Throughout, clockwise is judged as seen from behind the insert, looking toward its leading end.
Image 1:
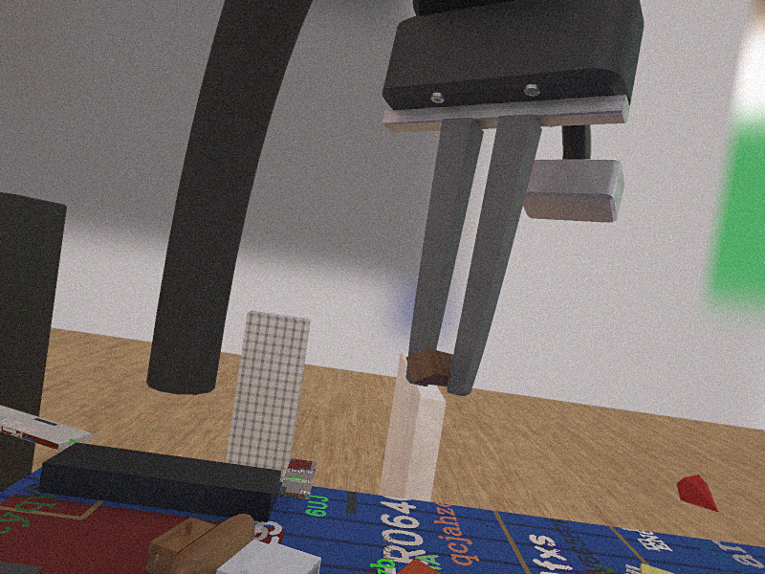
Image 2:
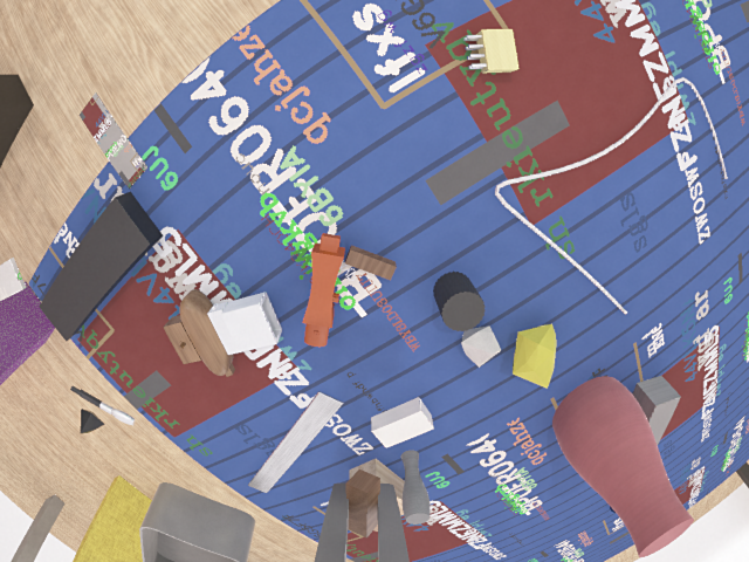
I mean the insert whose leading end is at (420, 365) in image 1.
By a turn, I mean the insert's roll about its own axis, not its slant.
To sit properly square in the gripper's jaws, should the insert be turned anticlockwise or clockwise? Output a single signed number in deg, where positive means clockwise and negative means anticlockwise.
-31

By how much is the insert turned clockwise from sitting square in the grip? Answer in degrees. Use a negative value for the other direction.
+31
